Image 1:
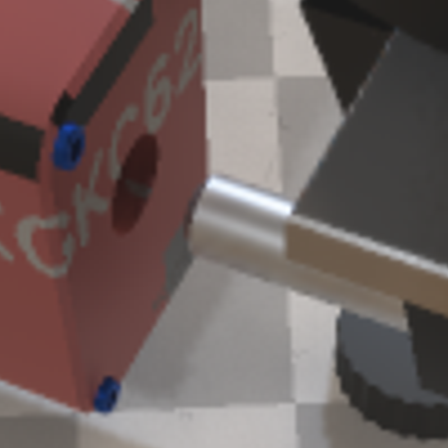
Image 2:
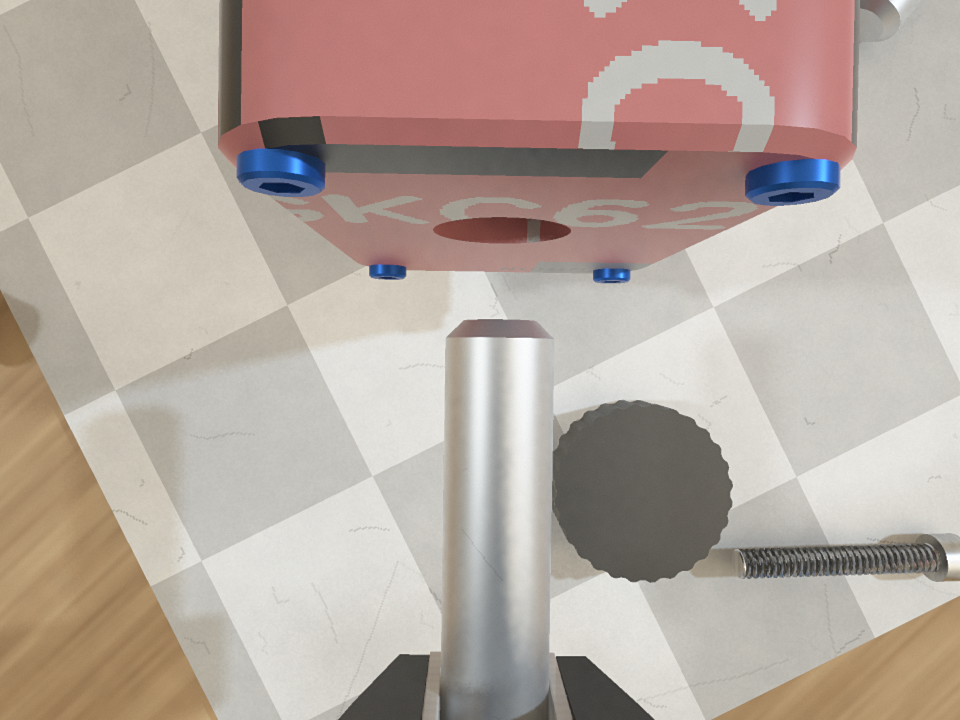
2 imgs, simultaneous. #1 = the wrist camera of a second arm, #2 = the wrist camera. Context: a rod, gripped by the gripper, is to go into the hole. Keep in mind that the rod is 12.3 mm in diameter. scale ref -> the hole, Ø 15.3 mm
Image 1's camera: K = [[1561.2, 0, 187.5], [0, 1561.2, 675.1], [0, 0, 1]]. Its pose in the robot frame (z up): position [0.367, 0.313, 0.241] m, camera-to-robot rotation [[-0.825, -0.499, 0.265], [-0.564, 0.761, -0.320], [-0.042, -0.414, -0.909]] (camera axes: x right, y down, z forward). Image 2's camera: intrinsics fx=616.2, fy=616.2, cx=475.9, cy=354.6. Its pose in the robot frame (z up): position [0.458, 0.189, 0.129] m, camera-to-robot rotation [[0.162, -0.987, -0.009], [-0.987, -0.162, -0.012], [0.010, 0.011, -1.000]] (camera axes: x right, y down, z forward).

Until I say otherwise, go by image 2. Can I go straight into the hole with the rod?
Yes. It's lined up and straight, so guide it straight in.
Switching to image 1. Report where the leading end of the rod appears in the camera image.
[195, 210]
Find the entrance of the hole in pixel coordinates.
[135, 184]
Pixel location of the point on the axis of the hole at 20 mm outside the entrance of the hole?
[257, 227]
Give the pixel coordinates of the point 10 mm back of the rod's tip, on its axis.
[256, 232]
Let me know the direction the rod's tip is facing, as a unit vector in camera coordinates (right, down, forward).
[-0.90, -0.38, 0.21]
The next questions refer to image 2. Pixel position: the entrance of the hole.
[501, 231]
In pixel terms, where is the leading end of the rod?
[500, 320]
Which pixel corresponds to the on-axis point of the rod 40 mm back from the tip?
[494, 671]
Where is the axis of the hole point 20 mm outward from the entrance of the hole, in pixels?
[498, 411]
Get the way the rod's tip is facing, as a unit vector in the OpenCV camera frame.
[0.01, -1.00, -0.01]
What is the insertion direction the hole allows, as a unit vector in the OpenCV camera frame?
[0.02, -1.00, -0.01]
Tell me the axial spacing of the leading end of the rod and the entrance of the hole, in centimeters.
1.0 cm
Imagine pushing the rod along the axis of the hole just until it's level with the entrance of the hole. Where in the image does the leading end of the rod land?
[501, 233]
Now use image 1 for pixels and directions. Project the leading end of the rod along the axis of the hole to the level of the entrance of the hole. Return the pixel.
[135, 189]
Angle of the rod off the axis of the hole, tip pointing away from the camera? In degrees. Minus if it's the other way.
0
